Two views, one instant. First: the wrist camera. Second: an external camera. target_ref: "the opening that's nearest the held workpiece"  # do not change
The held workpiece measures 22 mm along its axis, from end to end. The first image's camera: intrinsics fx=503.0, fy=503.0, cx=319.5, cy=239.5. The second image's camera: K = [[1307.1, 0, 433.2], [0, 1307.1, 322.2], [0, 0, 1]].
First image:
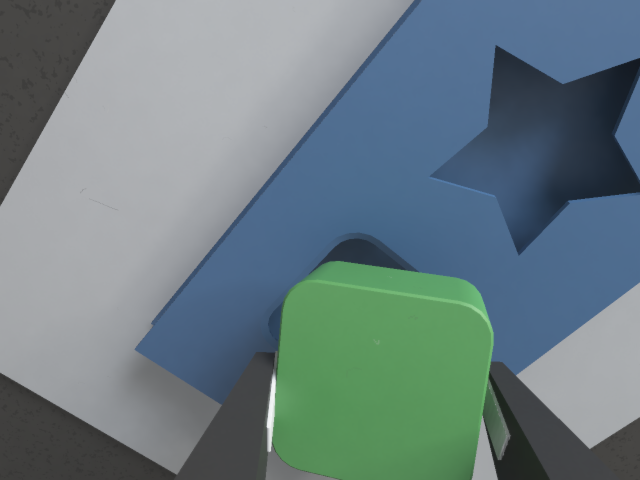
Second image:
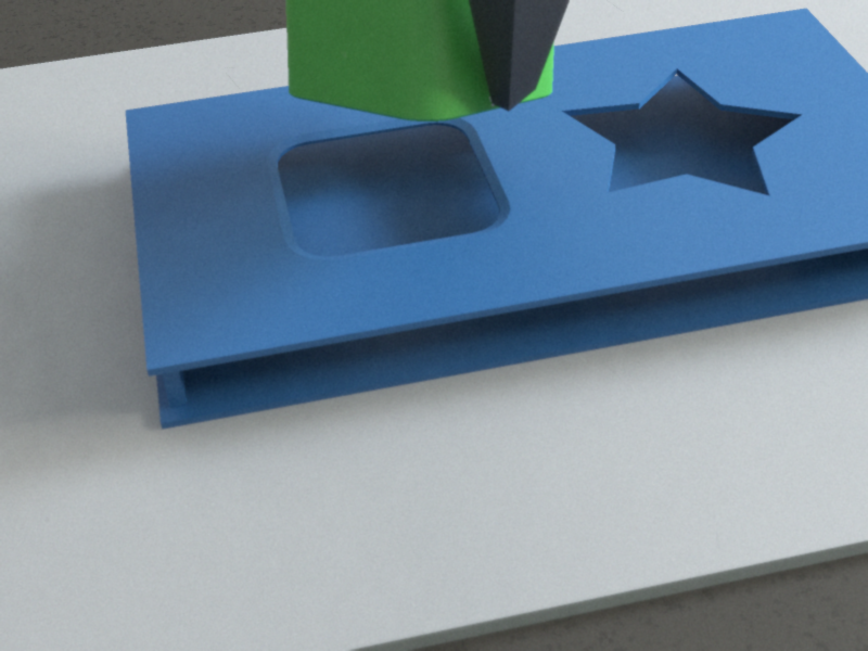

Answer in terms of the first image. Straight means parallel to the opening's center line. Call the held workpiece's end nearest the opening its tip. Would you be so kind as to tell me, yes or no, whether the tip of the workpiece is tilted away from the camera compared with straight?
Yes

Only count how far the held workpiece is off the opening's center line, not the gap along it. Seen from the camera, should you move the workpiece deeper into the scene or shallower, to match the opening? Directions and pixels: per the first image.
Deeper

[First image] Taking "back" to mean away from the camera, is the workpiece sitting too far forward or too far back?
too far forward

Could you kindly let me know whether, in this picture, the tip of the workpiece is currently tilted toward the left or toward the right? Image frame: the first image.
The tip is tilted toward the right.

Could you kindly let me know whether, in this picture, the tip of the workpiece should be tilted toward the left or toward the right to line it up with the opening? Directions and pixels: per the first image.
The tip should be tilted toward the left.

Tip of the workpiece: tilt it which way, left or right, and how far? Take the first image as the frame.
8.5° to the left

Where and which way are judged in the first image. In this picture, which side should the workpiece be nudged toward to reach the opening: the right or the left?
It should be nudged toward the left.
